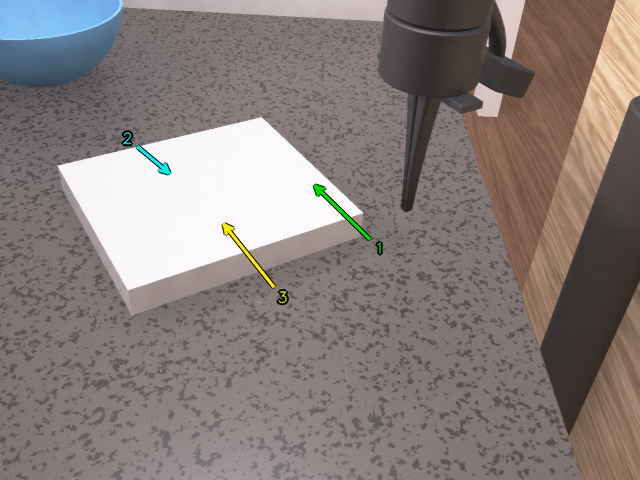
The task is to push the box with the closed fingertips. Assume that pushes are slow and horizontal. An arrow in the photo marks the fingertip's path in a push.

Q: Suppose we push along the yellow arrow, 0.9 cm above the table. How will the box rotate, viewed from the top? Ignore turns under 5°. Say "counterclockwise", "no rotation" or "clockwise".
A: no rotation
